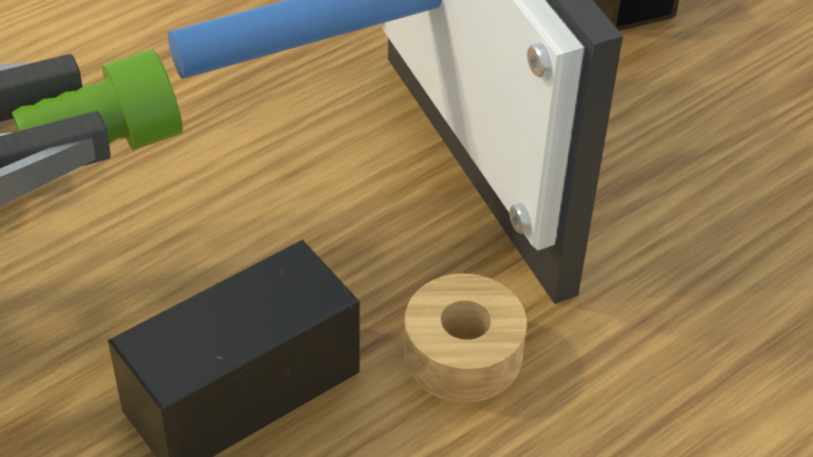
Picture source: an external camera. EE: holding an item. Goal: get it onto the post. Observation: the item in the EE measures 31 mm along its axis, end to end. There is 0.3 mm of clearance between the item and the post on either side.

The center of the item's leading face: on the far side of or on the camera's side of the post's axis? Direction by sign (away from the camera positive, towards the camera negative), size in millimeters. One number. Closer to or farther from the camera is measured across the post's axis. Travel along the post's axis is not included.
4
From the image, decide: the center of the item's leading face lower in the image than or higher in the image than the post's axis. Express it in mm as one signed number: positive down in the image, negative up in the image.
7
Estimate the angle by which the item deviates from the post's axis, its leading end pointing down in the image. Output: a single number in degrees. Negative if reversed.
-3
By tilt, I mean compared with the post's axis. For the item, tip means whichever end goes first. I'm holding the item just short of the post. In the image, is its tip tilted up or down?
Up
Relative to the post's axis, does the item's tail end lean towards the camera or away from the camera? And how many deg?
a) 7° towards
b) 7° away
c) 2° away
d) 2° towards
c
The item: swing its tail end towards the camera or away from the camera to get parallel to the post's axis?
towards
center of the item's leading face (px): [167, 91]
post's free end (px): [175, 55]
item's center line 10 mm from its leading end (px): [122, 106]
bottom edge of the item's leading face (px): [182, 133]
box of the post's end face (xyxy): [167, 31, 184, 79]
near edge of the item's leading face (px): [173, 90]
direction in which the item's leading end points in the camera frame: [0.90, -0.34, 0.26]
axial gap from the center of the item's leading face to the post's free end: 3 mm
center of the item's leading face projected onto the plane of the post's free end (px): [182, 87]
